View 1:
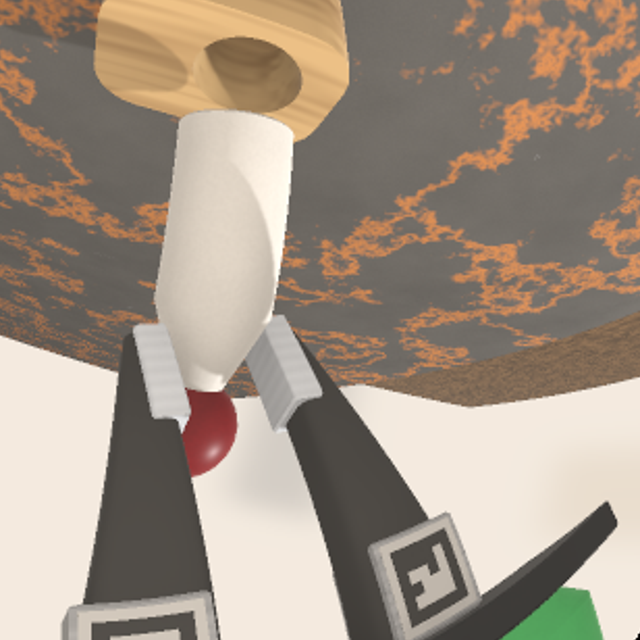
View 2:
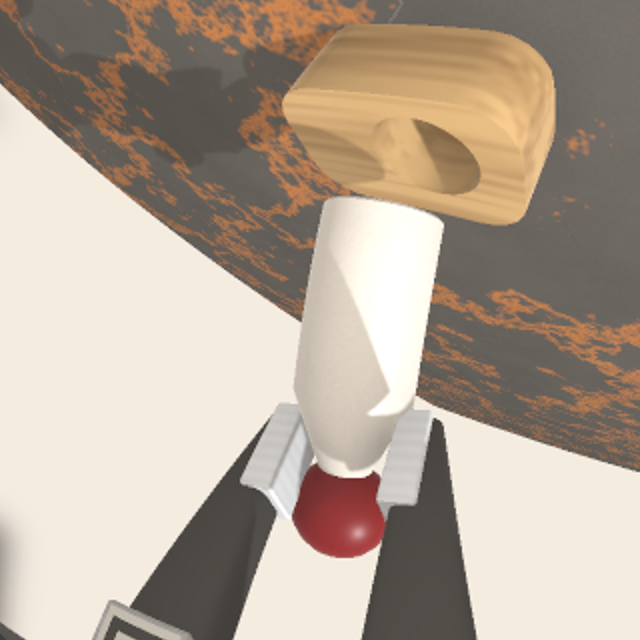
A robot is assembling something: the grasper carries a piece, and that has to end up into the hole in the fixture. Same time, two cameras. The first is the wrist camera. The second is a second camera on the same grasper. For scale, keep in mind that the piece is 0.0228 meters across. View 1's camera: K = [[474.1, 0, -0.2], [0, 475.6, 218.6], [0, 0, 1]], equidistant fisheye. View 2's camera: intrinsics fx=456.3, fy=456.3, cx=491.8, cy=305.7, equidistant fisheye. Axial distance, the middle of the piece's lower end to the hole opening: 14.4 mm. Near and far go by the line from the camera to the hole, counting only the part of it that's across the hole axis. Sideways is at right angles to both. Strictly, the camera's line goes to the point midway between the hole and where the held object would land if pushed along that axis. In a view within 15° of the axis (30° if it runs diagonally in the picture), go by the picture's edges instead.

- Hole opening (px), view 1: (247, 78)
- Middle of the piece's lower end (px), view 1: (236, 127)
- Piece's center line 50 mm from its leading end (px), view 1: (194, 389)
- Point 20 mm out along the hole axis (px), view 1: (238, 158)
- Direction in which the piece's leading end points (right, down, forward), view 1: [0.17, -0.99, 0.03]
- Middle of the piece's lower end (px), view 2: (384, 212)
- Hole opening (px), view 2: (424, 158)
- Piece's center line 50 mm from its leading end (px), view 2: (344, 473)
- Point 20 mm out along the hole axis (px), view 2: (380, 243)
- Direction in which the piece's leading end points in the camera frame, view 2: [0.17, -0.99, 0.03]
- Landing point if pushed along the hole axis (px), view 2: (415, 153)
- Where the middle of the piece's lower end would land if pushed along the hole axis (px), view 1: (241, 72)
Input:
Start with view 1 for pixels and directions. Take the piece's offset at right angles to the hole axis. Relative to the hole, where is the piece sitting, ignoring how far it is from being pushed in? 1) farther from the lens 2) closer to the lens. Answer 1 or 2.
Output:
2
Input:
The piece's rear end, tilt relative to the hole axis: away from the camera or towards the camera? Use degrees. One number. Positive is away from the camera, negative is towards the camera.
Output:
+19.5
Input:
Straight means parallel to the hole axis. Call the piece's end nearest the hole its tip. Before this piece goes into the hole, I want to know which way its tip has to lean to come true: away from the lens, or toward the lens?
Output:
Away from the lens
